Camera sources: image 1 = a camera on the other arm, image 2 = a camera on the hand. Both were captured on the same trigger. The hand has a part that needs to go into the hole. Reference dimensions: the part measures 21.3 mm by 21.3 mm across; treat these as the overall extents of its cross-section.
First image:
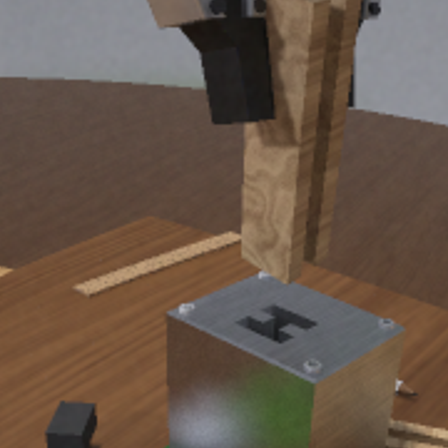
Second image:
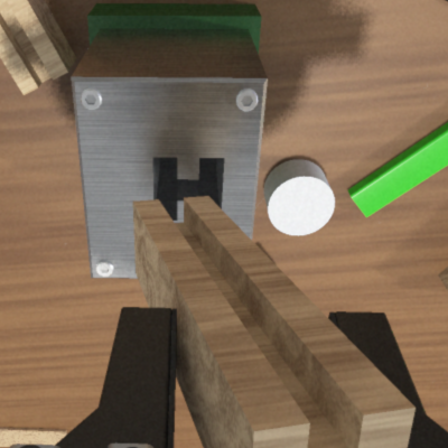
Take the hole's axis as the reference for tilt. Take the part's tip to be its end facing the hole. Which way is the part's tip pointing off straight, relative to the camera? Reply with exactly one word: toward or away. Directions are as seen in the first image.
away
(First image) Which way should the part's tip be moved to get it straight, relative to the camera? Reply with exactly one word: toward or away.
toward
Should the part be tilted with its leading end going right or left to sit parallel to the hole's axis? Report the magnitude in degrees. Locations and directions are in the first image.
0.0°
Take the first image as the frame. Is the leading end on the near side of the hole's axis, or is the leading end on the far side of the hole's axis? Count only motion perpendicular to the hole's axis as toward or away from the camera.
Far side
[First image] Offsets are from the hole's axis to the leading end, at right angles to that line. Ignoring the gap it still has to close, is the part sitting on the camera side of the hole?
No
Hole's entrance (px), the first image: (276, 323)
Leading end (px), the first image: (284, 256)
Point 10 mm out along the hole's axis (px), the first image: (278, 298)
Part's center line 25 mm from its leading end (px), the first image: (289, 198)
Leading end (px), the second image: (171, 235)
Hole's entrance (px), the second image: (188, 190)
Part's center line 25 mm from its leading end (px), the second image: (192, 268)
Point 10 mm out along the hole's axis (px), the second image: (187, 205)
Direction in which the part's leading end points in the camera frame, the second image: [-0.20, -0.41, 0.89]
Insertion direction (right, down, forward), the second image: [0.03, -0.58, 0.81]
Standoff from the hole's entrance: 24 mm
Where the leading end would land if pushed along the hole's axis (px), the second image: (173, 197)
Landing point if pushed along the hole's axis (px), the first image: (279, 316)
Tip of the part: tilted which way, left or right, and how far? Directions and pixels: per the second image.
13.2° to the left
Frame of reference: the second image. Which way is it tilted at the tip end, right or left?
left
